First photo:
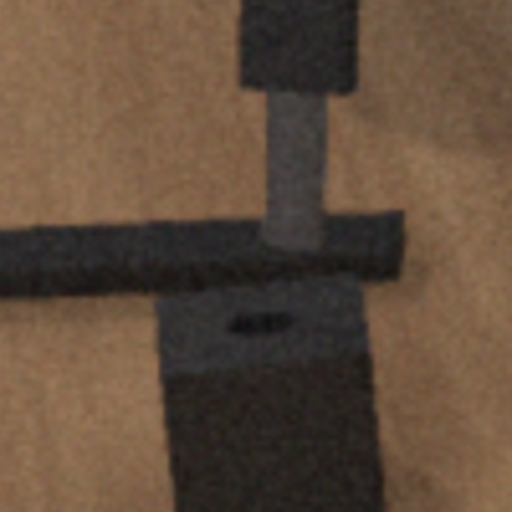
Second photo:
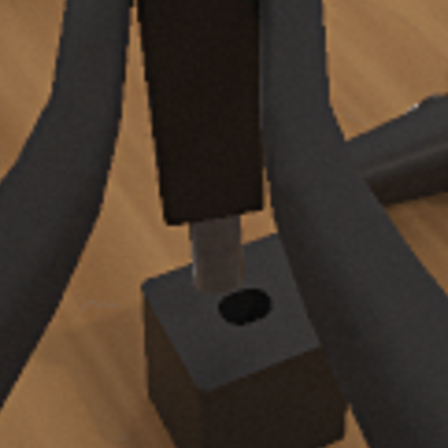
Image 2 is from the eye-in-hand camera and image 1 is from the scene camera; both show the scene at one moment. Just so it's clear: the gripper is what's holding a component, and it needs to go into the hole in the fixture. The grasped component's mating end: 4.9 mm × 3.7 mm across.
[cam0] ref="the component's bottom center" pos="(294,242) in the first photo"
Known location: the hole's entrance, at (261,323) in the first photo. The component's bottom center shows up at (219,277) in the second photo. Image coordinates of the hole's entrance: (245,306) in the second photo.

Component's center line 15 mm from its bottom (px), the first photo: (298,66)
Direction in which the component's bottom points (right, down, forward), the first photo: [-0.07, 0.98, 0.18]
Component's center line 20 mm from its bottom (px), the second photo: (209,156)
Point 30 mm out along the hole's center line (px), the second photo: (245,77)
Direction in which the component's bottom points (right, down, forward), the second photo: [-0.01, 0.69, 0.72]
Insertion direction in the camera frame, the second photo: [-0.04, 0.82, 0.57]
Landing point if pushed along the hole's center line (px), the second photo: (219,324)
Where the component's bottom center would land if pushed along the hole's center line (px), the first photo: (301,314)
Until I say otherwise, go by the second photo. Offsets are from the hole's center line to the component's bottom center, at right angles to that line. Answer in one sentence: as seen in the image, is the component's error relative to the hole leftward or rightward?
Its error is leftward.
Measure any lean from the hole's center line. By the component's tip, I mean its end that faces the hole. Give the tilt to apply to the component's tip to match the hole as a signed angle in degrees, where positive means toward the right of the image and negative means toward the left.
-2°
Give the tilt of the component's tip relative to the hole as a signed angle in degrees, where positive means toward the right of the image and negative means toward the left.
+2°
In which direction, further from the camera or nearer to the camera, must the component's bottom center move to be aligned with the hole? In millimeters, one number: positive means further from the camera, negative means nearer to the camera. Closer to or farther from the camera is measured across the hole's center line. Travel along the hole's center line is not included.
+2.3
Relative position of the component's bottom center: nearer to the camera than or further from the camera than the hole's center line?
Nearer
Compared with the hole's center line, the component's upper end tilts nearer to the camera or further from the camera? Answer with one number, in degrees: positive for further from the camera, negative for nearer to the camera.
-12
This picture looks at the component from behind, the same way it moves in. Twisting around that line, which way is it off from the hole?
Clockwise.
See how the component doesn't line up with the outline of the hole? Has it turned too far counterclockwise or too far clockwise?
clockwise
